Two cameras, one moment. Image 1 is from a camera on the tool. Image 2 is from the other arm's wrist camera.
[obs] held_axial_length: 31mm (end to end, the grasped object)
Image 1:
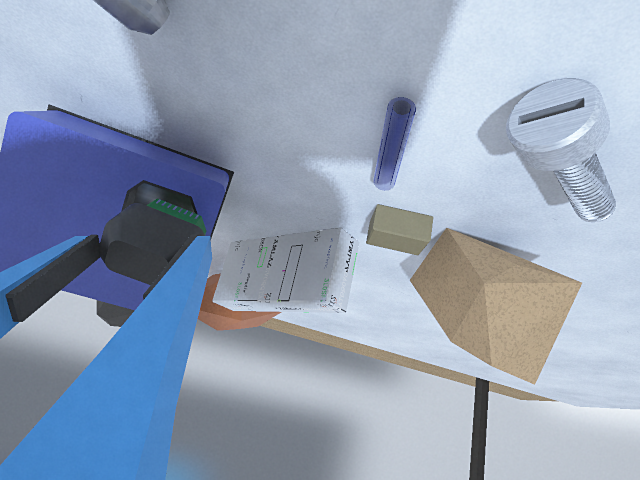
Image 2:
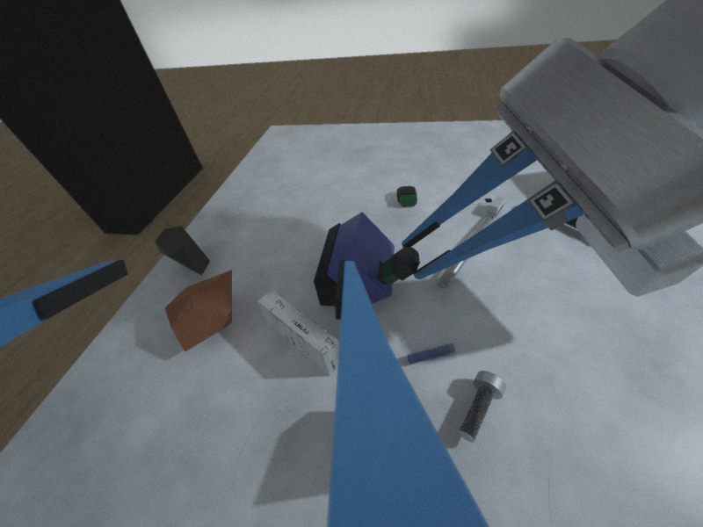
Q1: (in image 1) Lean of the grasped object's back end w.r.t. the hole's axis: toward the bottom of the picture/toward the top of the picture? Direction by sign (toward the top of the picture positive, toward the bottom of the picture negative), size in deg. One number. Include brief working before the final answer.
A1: Tip at (174, 221)
30 mm back along its center line: (137, 262)
If it were straight, that would be at (154, 252)
The difference has a component of 10.0 px toward the bottom of the picture
At about 3.85 px/mm, that's 10.0 / 3.85 = 2.6 mm
Its back end leans asin(2.6 / 30) = 5° that way, so its tip points toward the top of the picture
Answer: -5
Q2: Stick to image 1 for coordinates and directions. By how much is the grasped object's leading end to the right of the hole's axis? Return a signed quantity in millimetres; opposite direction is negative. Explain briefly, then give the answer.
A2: Tip at (174, 221), hole at (161, 206)
Gap along the axis ≈ 5.9 mm
Pushed straight in, it lands at (178, 217)
Its miss has a component of 15.0 px to the right
Scale that way ≈ 3.22 px/mm
Offset = 15.0 / 3.22 = 4.7 mm
Answer: 4.7
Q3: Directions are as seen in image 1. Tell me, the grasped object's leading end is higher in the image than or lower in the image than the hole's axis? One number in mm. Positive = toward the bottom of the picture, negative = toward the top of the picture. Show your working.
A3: Tip at (174, 221), hole at (161, 206)
Gap along the axis ≈ 5.9 mm
Pushed straight in, it lands at (178, 217)
Its miss has a component of 10.7 px toward the bottom of the picture
Scale that way ≈ 3.04 px/mm
Offset = 10.7 / 3.04 = 3.5 mm
Answer: 3.5
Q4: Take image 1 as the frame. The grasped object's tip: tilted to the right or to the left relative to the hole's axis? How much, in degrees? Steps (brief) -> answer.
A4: Tip at (174, 221)
30 mm back along its center line: (137, 262)
If it were straight, that would be at (154, 252)
The difference has a component of 18.4 px to the left
At about 4.24 px/mm, that's 18.4 / 4.24 = 4.3 mm
Its back end leans asin(4.3 / 30) = 8° that way, so its tip points to the right
Answer: 8° right
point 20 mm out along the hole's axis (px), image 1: (147, 222)
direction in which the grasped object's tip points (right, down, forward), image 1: [0.00, -0.38, 0.93]
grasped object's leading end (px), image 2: (386, 275)
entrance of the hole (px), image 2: (382, 273)
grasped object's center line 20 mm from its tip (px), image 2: (405, 262)
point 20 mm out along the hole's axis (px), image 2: (402, 264)
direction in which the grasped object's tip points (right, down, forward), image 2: [-0.66, 0.52, 0.55]
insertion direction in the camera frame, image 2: [-0.74, 0.37, 0.56]
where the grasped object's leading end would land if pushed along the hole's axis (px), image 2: (381, 277)
